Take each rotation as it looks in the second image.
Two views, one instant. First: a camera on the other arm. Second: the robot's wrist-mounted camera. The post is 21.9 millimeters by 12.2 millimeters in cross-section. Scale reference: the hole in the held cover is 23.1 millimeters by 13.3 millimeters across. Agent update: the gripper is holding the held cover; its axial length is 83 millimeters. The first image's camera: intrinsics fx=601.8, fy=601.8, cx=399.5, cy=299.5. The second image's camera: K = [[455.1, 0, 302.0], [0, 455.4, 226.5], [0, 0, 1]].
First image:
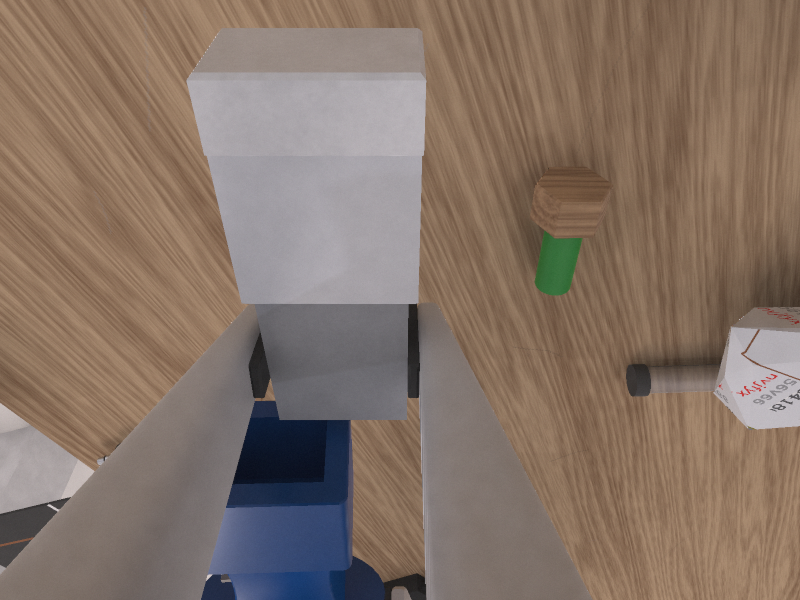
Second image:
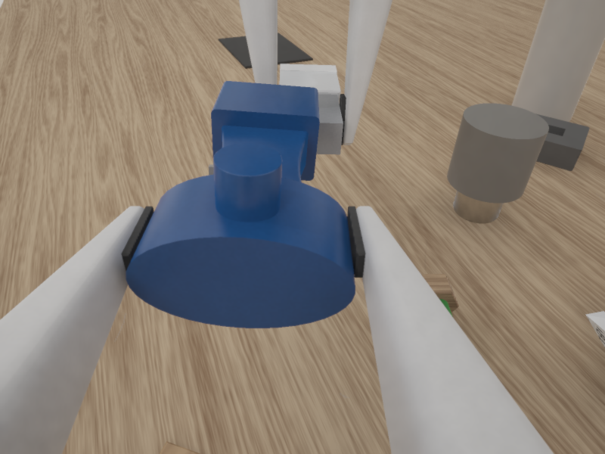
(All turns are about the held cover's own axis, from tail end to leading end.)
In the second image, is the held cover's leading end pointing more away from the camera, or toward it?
away

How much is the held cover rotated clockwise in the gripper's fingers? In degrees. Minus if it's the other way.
4

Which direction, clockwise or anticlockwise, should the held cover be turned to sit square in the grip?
anticlockwise
